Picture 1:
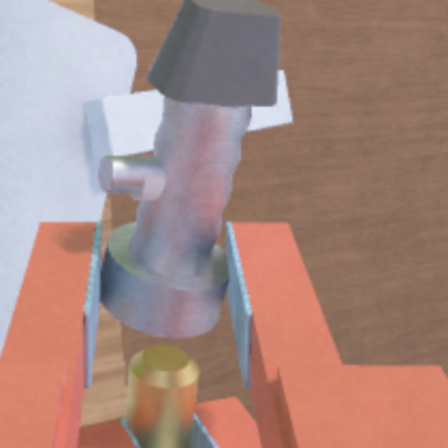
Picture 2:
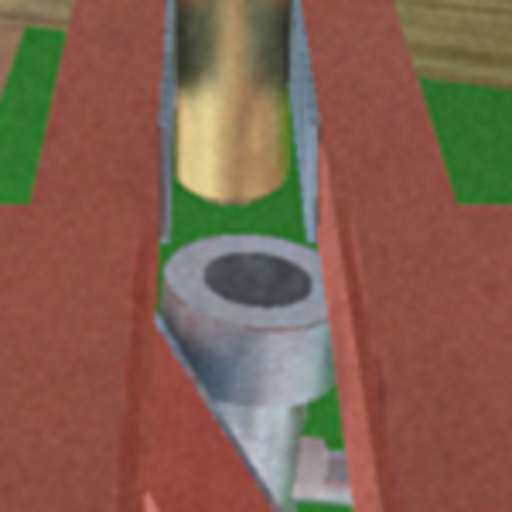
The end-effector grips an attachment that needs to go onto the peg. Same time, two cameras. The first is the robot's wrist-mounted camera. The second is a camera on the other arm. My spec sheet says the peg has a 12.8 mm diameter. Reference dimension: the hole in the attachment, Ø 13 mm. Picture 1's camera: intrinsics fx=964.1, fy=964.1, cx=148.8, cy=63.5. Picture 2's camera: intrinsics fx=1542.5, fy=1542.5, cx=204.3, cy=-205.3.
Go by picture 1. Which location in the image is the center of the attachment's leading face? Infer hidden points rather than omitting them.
(158, 300)
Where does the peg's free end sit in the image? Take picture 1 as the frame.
(165, 358)
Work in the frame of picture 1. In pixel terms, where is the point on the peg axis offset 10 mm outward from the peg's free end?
(171, 308)
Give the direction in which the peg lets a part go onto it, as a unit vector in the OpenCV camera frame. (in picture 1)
[-0.09, 0.96, 0.26]
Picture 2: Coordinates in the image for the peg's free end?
(231, 184)
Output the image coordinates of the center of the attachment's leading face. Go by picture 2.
(257, 279)
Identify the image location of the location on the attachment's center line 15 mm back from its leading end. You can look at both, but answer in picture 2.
(246, 394)
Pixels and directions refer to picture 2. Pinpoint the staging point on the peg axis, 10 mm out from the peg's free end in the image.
(231, 259)
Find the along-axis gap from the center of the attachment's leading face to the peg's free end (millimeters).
12.3
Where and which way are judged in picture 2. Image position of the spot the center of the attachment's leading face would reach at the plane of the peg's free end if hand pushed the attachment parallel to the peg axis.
(258, 186)
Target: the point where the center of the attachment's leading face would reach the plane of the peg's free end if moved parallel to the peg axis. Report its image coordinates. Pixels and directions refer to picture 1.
(151, 362)
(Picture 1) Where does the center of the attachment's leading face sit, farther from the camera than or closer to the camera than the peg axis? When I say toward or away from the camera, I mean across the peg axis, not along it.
closer
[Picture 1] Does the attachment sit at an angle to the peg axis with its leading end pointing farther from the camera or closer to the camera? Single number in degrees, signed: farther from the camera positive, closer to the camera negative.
3
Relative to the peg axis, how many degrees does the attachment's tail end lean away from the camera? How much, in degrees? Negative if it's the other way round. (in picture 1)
-3
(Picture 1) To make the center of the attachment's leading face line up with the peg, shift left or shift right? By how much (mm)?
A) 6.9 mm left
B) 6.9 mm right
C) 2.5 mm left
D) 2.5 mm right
D
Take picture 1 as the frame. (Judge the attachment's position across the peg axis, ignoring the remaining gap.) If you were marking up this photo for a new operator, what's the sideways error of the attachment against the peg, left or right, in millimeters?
Left, 2.5 mm
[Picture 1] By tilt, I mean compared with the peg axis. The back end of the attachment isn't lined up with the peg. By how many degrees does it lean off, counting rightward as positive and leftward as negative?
+7°
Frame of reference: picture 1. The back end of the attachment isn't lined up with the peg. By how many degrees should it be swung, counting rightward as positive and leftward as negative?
-7°
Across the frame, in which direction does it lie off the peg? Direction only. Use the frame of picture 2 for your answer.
right
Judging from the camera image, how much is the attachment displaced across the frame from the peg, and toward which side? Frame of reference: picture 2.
3.1 mm toward the right
